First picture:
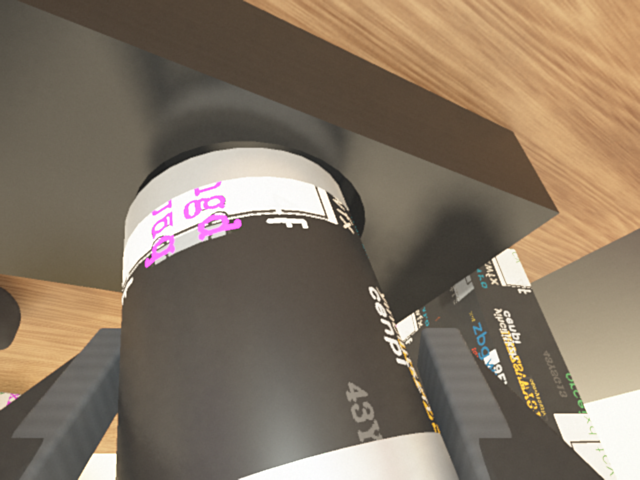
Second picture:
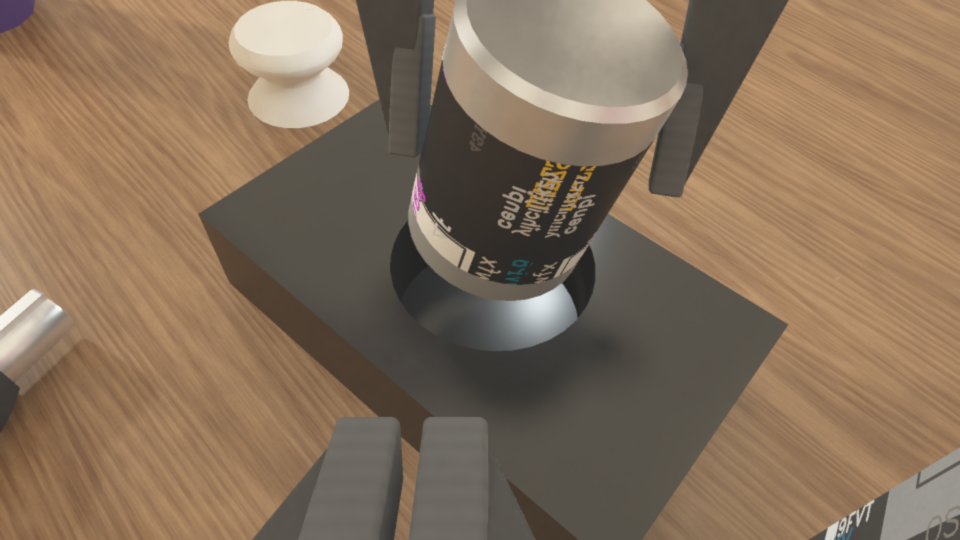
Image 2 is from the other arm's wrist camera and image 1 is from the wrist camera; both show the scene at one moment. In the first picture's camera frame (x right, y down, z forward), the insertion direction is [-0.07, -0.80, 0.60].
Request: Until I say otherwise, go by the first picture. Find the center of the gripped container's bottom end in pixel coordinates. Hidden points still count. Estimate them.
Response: [241, 225]
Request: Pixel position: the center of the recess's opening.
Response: [254, 230]
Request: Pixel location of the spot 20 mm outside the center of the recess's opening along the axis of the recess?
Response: [251, 303]
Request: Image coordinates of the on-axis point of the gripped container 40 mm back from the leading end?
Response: [276, 407]
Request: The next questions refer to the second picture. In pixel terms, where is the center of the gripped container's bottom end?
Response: [494, 229]
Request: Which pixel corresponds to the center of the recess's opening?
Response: [493, 261]
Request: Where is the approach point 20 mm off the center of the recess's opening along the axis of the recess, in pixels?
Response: [498, 211]
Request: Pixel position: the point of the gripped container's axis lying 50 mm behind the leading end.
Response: [553, 85]
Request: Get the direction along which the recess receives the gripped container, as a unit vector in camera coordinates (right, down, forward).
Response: [-0.04, 0.60, 0.80]
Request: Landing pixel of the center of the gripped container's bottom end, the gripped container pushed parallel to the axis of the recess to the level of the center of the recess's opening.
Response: [493, 239]
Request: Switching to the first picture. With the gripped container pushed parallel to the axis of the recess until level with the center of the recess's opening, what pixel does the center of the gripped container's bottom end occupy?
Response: [242, 211]
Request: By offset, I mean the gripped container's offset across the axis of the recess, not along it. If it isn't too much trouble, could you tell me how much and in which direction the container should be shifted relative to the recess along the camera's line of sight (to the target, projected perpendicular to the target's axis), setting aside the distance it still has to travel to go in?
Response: 6.9 mm away from the camera
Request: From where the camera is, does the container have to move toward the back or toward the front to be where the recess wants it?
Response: back
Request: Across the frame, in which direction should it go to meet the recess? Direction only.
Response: right
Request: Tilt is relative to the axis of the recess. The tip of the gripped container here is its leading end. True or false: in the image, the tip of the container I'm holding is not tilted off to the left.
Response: False
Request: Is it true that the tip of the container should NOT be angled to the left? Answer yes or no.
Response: yes
